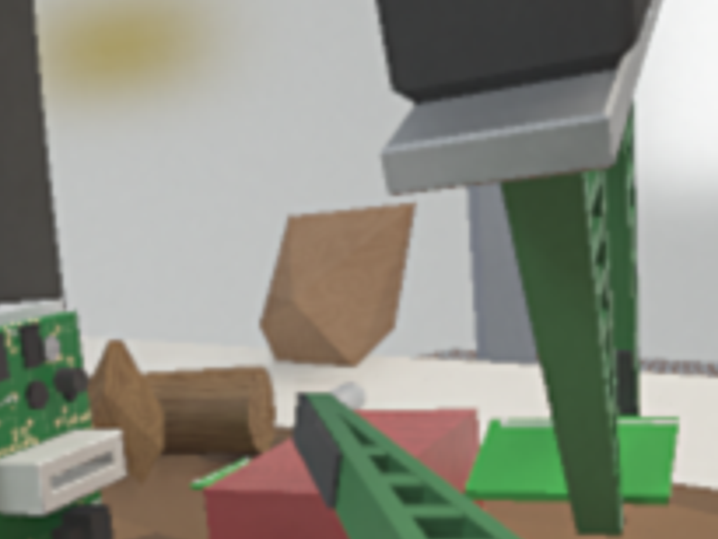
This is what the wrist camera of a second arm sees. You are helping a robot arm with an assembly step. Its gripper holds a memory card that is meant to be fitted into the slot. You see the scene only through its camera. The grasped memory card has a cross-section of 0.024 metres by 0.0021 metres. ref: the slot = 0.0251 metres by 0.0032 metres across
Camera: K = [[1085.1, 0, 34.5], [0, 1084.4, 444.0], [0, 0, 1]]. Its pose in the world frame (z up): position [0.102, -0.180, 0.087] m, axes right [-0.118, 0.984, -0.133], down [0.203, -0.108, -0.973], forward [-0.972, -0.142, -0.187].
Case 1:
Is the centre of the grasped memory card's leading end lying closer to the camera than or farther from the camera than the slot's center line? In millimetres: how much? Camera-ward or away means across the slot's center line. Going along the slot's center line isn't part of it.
Farther, 7.4 mm

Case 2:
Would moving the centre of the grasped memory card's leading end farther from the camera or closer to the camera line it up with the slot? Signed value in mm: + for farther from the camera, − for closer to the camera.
-7.4

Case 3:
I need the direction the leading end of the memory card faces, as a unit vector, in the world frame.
[-0.46, -0.89, 0.00]

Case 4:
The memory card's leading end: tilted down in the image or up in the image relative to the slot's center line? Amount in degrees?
Down, 1°

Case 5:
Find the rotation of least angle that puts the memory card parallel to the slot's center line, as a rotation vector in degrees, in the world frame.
[0, 0, -3]

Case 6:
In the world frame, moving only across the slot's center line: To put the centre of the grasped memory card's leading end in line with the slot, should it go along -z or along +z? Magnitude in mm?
-z, 2.8 mm

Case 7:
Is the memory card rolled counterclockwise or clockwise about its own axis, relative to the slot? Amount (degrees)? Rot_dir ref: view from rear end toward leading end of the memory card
Counterclockwise, 21°

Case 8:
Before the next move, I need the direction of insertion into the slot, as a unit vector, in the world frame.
[-0.52, -0.86, 0.00]

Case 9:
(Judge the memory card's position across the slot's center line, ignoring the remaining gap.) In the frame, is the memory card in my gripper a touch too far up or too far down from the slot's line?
up

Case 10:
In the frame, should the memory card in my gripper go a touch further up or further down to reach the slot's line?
down

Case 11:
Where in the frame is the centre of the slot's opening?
(84, 470)

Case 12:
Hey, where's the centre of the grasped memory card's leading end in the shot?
(478, 457)

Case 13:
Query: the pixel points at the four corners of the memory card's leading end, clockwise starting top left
(489, 418), (491, 427), (465, 499), (463, 490)

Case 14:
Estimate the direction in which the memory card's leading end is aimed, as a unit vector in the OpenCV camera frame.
[-0.82, 0.00, 0.58]

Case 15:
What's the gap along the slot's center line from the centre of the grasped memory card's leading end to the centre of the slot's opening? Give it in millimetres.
85.9 mm

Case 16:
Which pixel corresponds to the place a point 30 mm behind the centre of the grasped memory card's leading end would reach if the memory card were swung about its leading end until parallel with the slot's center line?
(659, 461)

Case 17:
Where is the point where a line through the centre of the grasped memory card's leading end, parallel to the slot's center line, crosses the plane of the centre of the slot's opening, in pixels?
(103, 450)

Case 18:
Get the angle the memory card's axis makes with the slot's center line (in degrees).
3°
